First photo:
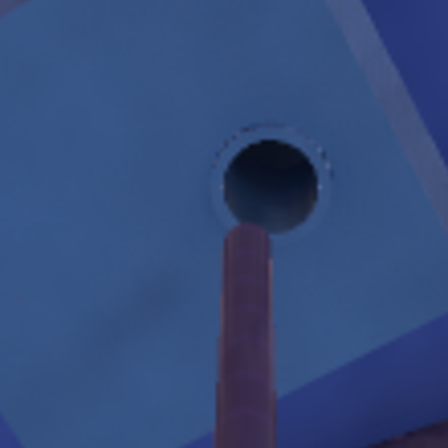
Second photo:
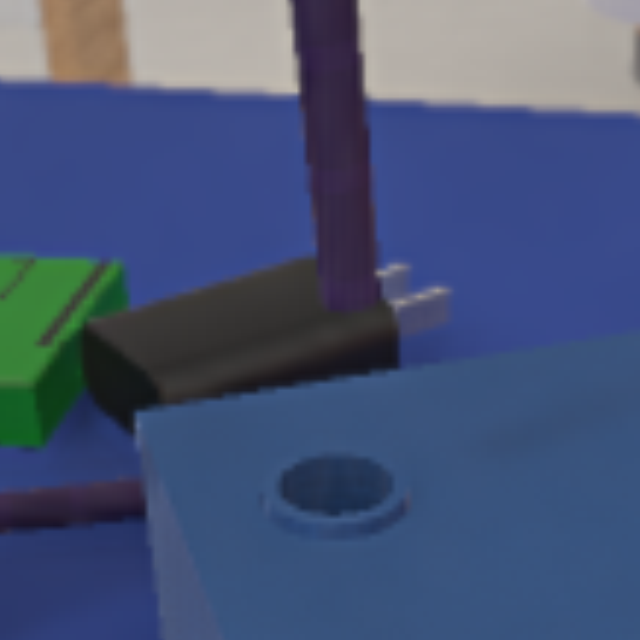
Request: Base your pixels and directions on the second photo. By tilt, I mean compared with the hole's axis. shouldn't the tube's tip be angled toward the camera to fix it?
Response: yes
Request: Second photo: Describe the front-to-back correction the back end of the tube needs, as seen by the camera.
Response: Leaning away from the camera
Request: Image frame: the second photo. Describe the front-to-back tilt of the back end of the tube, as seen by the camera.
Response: Leaning toward the camera
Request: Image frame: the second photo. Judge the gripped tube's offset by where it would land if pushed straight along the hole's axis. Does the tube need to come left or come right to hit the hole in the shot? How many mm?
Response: Left, 2.2 mm
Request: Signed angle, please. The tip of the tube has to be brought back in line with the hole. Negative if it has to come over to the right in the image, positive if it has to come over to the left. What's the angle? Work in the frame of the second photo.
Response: 4°
